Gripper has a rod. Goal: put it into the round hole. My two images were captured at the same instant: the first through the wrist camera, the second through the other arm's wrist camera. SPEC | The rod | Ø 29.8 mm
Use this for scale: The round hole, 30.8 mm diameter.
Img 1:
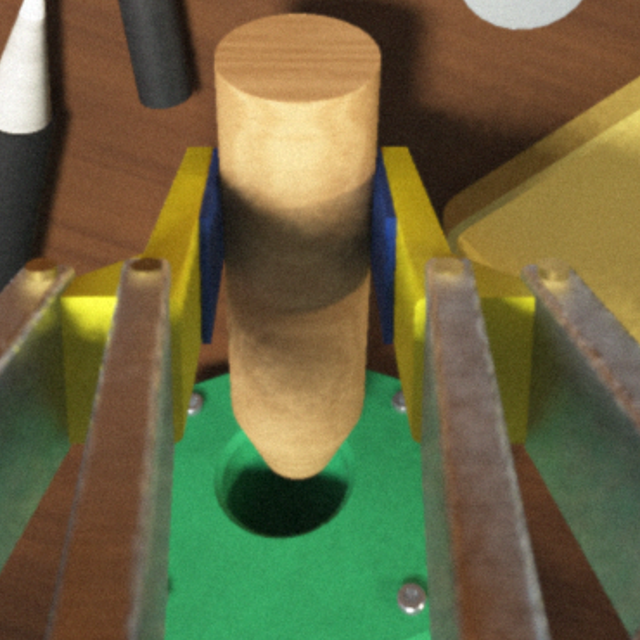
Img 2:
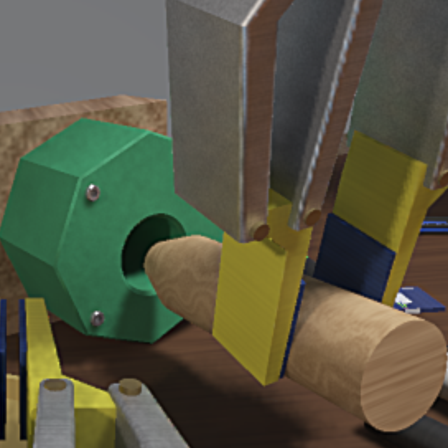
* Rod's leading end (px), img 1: (297, 446)
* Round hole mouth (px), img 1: (284, 472)
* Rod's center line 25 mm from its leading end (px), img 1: (297, 373)
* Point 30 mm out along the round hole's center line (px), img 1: (271, 384)
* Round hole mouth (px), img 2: (154, 255)
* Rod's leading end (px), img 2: (162, 262)
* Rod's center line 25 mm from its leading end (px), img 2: (202, 280)
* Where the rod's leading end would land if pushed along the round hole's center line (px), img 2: (146, 255)
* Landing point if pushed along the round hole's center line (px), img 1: (301, 475)
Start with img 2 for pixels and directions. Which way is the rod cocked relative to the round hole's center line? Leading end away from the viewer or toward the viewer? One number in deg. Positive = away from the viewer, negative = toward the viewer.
6
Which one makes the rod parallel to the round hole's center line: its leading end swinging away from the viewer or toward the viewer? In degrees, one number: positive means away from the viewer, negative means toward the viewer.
-6
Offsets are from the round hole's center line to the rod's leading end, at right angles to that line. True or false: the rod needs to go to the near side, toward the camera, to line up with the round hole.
False
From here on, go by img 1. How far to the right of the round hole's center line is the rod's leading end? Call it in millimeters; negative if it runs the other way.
4
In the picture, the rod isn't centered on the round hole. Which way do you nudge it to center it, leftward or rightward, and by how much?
Leftward, 4 mm
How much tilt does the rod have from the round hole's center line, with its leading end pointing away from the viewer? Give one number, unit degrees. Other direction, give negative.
3
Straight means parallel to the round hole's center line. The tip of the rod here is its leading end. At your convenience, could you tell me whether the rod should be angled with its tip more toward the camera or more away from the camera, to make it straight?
Toward
